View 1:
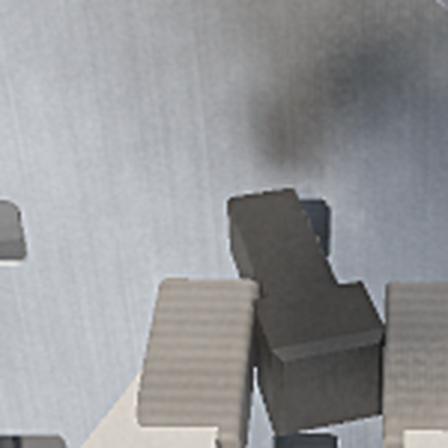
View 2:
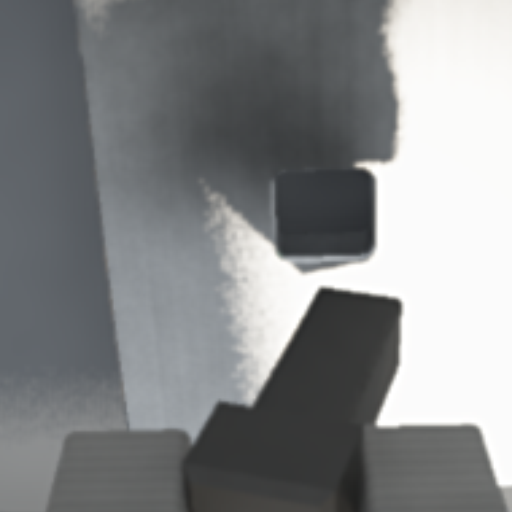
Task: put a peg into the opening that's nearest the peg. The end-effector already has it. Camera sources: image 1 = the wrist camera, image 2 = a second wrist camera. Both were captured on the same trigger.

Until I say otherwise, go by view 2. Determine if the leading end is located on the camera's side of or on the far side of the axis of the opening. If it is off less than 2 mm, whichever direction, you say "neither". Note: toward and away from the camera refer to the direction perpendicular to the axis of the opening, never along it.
far side
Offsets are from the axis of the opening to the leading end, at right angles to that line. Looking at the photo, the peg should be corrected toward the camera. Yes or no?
Yes
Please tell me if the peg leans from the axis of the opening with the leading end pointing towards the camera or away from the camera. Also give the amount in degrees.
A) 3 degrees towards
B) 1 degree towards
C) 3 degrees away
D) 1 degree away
C
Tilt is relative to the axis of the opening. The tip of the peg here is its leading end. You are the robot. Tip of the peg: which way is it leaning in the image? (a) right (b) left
a
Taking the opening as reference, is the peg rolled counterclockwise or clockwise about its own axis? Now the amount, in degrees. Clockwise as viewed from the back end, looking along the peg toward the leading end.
clockwise, 1 degree
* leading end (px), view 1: (262, 220)
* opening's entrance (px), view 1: (292, 232)
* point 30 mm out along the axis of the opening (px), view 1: (273, 377)
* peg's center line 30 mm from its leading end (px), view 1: (325, 372)
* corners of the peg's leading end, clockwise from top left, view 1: (226, 196), (295, 186), (296, 243), (230, 254)
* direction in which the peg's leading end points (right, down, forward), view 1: [-0.30, -0.53, 0.79]
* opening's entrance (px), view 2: (325, 216)
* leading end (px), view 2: (359, 327)
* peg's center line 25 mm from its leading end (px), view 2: (284, 484)
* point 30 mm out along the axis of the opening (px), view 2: (342, 395)
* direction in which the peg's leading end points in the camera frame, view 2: [0.30, -0.59, 0.75]
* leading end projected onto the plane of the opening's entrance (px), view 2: (353, 280)
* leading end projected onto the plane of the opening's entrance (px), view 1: (268, 183)
